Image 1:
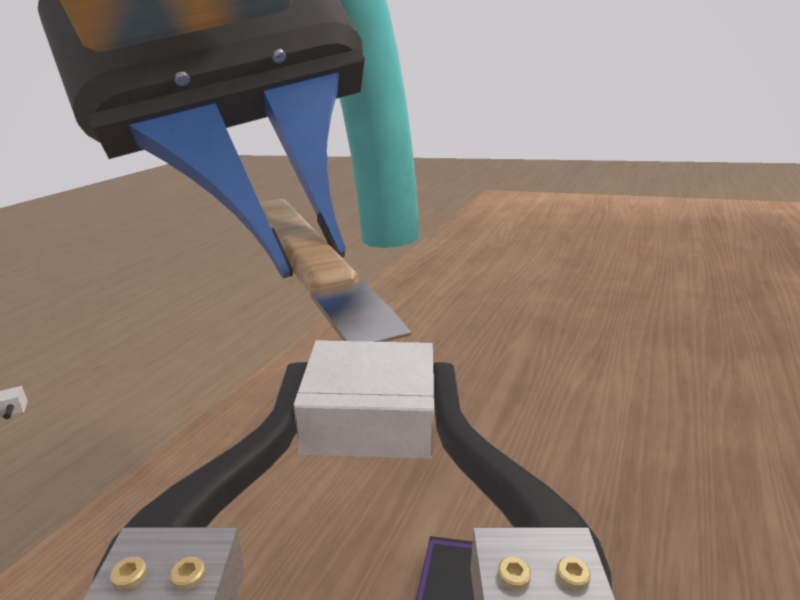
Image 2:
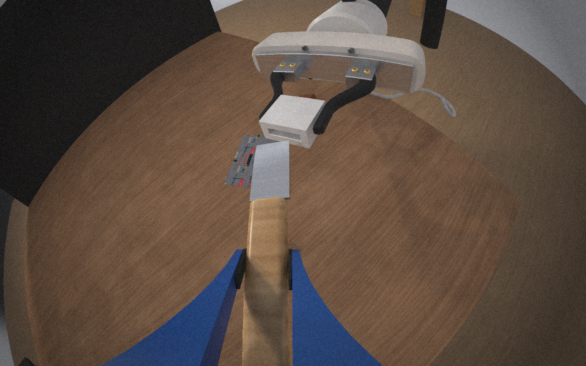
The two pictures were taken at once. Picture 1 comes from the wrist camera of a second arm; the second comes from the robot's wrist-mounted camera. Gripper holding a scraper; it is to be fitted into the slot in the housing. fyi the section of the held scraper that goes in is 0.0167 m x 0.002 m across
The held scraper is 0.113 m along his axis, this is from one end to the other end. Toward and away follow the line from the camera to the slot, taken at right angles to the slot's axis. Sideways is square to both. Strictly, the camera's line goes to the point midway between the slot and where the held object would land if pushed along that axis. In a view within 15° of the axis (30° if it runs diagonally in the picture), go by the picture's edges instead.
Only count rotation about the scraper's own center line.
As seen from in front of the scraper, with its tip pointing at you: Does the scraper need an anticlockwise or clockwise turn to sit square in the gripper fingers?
Anticlockwise
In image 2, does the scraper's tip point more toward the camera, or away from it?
Away
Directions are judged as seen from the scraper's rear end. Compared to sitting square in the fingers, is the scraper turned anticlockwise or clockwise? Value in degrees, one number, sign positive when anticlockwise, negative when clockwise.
+10
